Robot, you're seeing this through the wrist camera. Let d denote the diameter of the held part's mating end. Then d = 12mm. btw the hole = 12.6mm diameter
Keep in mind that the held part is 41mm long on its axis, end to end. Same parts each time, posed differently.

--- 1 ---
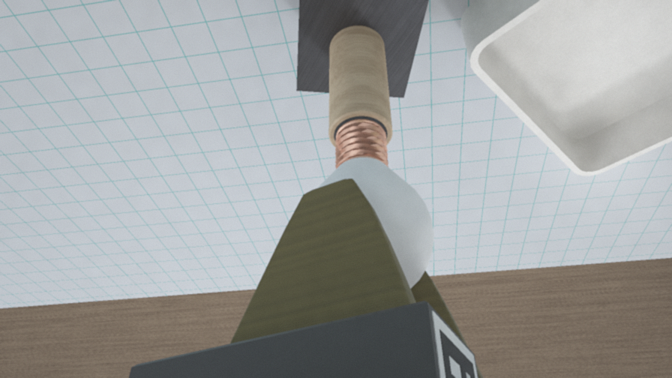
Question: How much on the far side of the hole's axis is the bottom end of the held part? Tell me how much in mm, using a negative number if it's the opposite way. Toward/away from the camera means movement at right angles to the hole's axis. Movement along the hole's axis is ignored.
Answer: 0.0

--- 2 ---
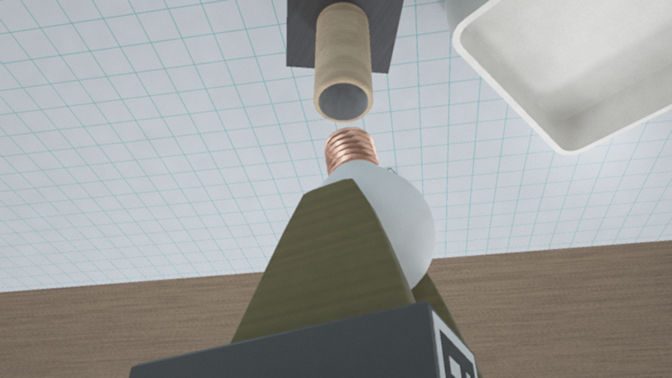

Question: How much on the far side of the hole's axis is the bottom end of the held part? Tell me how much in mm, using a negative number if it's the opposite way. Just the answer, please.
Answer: 2.0

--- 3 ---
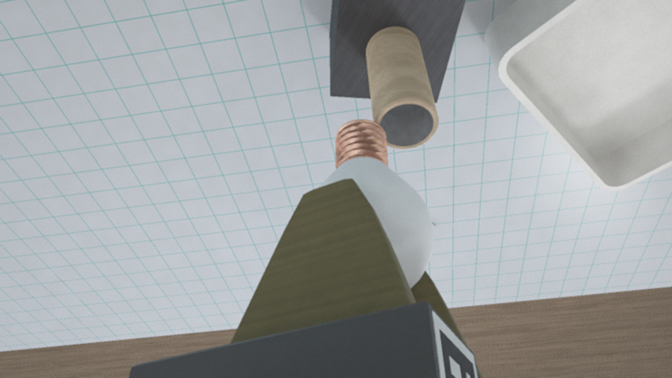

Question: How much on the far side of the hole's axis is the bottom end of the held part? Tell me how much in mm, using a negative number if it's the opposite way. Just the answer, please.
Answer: 0.5

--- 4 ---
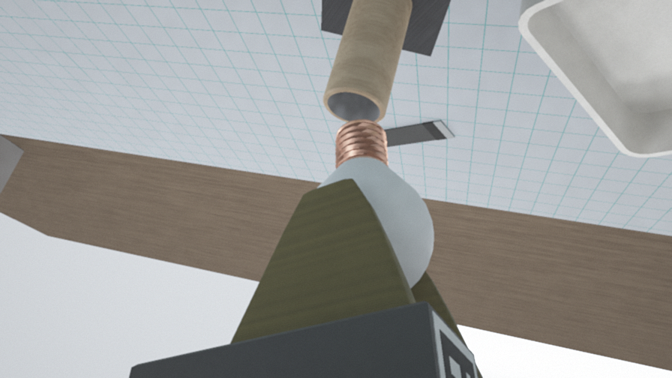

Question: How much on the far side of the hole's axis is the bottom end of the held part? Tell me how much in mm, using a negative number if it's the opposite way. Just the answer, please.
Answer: 2.9

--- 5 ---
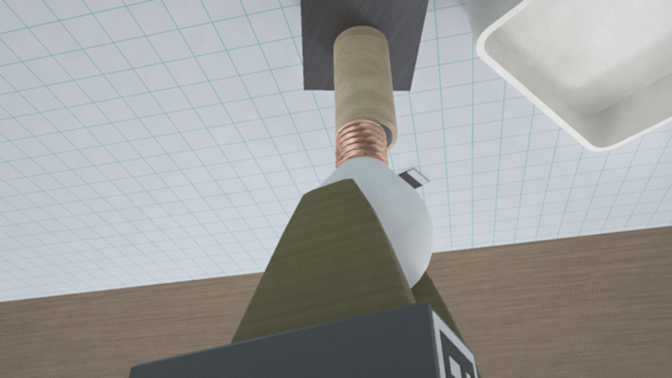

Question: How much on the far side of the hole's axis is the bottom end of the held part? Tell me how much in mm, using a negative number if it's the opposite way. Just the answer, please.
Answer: -2.9
